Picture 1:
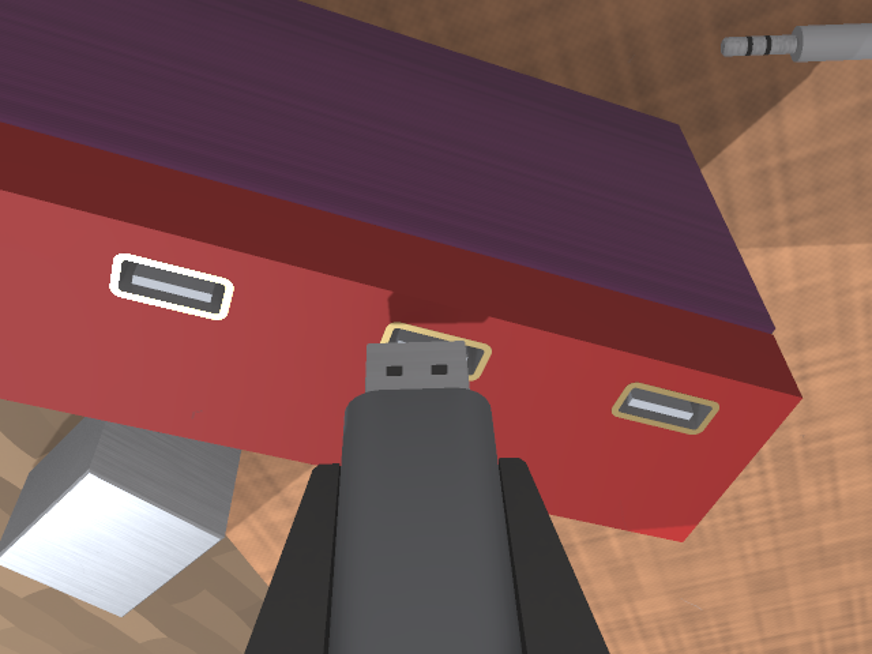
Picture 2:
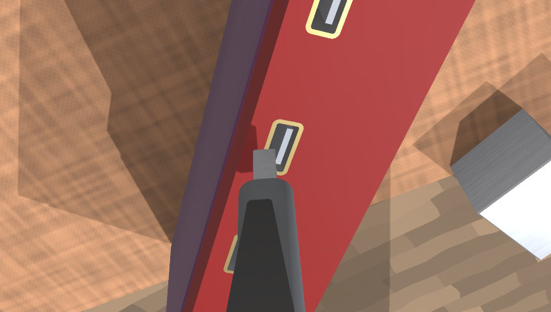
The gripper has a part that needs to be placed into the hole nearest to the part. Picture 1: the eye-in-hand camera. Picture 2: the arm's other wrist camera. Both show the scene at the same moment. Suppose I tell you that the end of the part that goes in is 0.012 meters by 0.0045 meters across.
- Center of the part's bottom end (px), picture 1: (416, 355)
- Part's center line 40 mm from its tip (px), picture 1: (424, 635)
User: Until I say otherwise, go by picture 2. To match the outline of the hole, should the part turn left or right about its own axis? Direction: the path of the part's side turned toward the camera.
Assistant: Right
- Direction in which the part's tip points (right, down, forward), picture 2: [-0.04, -0.59, 0.80]
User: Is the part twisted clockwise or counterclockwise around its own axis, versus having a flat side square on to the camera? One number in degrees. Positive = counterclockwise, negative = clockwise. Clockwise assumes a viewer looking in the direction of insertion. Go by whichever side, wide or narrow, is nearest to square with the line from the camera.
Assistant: 2
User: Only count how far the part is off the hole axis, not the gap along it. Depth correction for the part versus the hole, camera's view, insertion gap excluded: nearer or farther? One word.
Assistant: nearer
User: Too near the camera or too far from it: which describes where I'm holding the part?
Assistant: Too far from it.
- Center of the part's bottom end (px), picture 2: (265, 171)
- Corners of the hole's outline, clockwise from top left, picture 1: (394, 326), (485, 349), (472, 376), (383, 354)
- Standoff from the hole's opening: 4.7 mm
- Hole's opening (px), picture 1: (434, 352)
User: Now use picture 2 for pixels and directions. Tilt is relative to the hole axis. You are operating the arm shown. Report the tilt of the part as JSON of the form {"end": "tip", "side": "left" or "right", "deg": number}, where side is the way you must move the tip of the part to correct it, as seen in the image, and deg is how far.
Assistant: {"end": "tip", "side": "left", "deg": 3}
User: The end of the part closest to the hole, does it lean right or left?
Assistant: It leans right.
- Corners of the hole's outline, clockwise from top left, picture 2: (277, 122), (299, 126), (282, 172), (261, 168)
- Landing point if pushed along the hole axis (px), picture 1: (416, 330)
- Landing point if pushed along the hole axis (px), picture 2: (264, 158)
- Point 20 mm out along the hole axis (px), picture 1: (437, 469)
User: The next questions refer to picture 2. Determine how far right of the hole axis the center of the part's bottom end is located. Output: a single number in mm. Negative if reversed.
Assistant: -3.8
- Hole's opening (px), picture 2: (280, 148)
